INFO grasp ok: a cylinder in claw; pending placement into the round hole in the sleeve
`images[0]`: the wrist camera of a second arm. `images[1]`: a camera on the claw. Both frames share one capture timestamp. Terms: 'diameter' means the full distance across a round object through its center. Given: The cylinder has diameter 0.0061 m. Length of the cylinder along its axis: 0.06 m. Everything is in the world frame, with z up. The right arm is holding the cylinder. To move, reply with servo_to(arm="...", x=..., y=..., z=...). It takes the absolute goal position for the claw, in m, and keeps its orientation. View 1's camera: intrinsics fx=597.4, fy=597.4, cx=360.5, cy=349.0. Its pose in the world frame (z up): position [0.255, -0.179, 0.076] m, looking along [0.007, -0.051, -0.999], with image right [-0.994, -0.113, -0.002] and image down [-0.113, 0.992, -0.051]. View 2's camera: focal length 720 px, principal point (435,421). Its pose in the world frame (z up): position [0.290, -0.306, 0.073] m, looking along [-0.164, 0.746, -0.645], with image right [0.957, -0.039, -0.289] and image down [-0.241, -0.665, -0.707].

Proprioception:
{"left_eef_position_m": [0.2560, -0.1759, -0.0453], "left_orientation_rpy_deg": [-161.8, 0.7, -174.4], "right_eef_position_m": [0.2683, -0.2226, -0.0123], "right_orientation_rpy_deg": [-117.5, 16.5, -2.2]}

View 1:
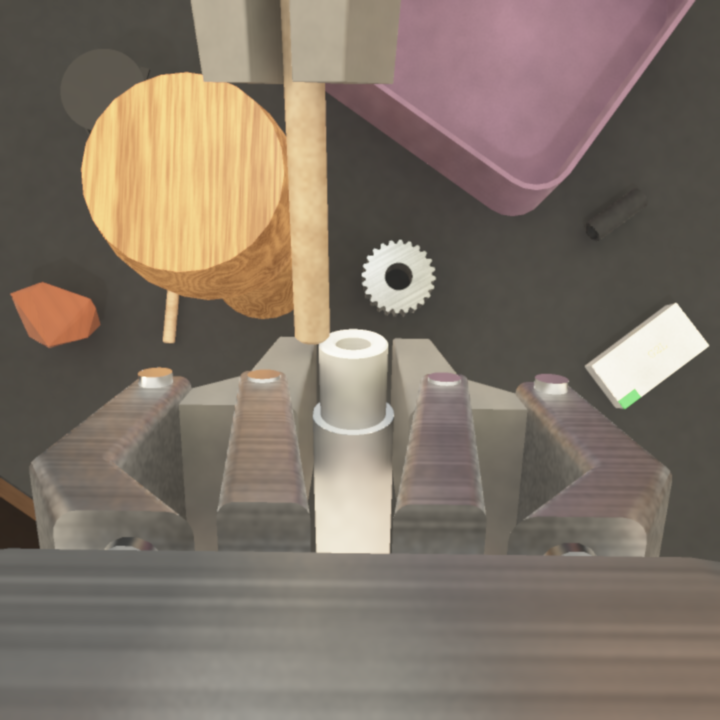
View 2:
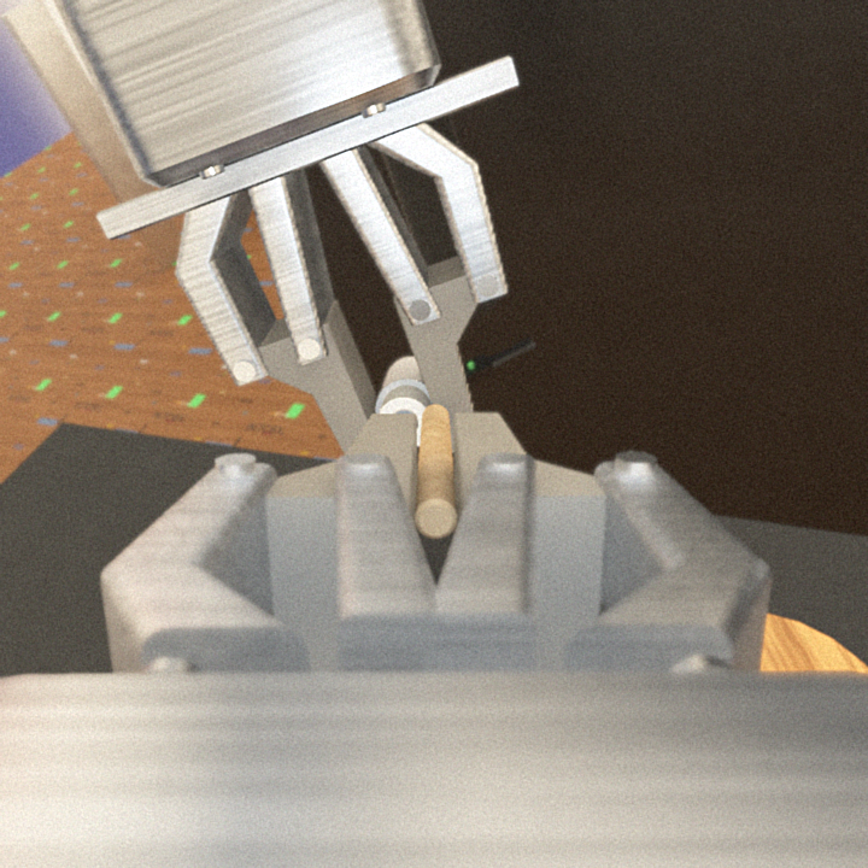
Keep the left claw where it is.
servo_to(arm="left", x=0.2560, y=-0.1759, z=-0.0453)

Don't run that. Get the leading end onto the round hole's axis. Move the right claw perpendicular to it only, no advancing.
servo_to(arm="right", x=0.2610, y=-0.2231, z=-0.0119)
